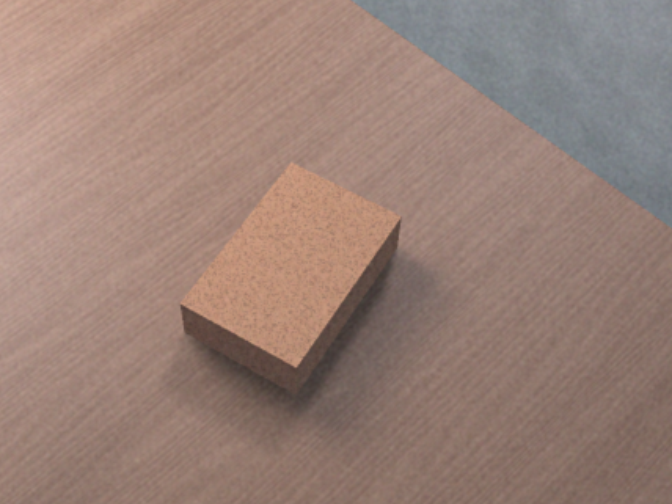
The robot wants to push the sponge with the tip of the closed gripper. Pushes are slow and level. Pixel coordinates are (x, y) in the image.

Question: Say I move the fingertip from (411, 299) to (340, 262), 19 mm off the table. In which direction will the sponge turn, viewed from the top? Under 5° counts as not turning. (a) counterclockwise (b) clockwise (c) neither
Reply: a
